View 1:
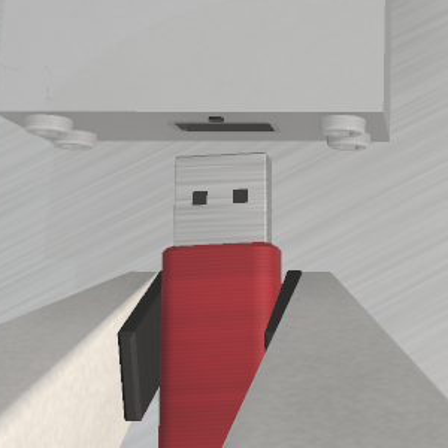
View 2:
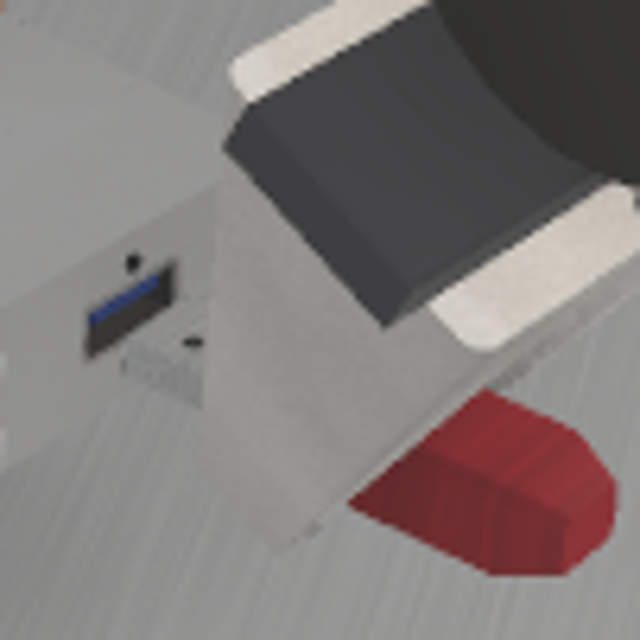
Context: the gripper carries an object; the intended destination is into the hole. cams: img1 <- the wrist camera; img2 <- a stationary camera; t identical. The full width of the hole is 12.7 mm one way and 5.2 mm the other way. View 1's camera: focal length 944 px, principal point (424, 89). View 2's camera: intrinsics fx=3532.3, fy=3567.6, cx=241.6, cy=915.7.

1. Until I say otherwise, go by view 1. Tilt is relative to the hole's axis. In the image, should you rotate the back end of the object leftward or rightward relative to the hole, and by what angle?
Leftward, 3°

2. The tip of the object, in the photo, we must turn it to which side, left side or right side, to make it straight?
right

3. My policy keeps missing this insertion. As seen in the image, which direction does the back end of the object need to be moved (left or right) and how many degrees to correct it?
Left, 3 degrees
